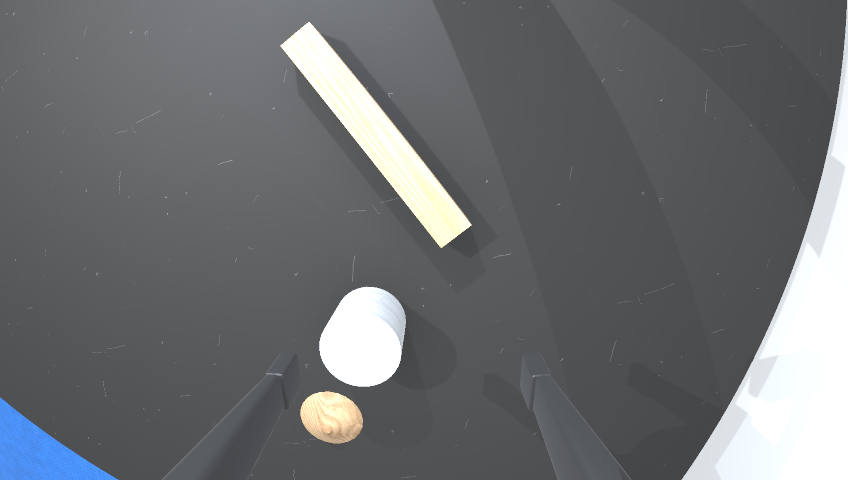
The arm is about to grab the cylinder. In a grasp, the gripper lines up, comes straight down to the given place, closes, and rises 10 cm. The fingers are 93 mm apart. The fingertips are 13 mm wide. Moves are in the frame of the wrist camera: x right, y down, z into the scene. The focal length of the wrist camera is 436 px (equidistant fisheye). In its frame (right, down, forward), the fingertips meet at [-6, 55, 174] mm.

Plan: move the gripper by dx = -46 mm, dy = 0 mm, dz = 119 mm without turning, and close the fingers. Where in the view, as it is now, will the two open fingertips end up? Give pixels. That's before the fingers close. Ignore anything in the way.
[284, 318] and [416, 320]

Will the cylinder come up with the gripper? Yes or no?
Yes

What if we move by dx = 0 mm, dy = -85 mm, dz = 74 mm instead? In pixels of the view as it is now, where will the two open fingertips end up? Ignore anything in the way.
[333, 188] and [494, 186]

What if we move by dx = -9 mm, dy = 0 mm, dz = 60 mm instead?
[313, 338] and [481, 339]
